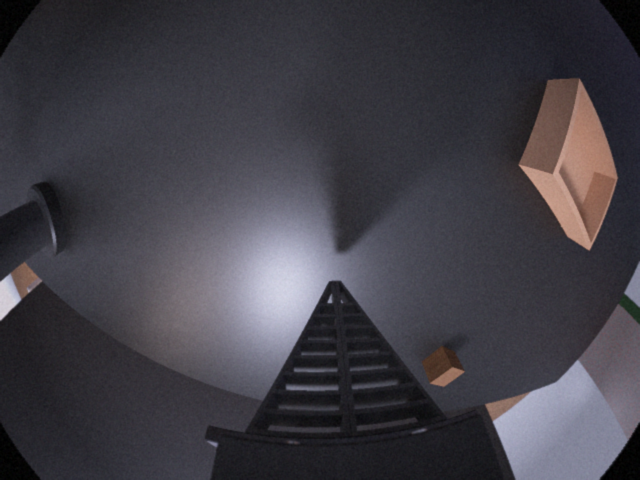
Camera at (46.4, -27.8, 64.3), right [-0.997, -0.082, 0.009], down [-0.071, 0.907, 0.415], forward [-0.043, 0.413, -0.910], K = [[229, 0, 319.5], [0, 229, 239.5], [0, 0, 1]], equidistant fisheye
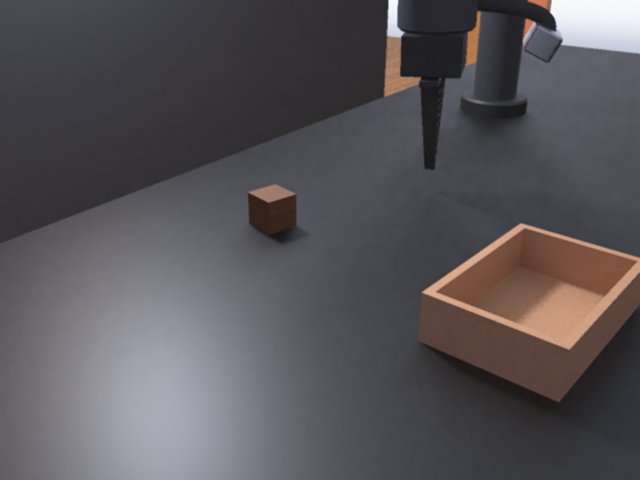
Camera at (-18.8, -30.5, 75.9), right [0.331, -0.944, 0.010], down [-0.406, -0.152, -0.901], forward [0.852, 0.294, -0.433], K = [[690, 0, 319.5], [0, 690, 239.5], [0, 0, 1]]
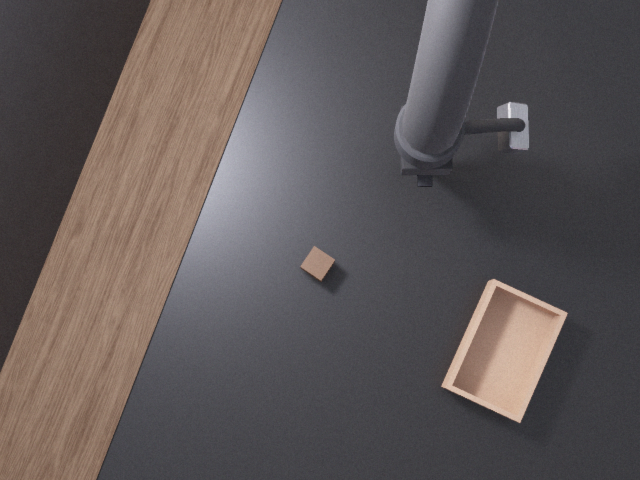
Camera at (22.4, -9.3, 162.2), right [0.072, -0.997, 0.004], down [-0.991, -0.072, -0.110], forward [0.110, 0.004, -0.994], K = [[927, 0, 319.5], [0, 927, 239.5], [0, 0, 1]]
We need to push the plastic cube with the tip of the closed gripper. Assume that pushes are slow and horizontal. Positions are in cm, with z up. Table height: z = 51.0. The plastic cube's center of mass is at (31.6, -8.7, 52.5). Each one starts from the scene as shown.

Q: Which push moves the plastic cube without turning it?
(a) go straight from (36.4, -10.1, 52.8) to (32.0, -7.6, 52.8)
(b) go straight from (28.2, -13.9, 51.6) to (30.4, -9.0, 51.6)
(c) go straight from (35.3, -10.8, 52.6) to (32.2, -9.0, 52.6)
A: (c)

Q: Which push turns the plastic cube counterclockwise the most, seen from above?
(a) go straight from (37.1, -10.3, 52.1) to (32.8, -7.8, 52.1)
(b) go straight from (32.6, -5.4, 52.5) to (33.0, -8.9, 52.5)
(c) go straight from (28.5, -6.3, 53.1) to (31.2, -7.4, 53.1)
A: (a)

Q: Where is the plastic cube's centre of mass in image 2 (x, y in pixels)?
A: (272, 209)

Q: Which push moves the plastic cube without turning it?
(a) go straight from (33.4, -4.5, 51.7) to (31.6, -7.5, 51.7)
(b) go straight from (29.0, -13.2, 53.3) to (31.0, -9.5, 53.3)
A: (b)

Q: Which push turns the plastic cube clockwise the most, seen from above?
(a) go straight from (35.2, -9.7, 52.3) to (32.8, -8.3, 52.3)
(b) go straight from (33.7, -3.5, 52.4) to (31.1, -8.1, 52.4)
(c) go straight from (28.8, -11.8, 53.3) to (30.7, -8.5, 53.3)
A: (c)

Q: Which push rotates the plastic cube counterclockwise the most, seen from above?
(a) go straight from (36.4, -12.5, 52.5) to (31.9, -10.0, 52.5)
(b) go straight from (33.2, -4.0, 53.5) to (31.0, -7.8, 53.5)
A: (b)
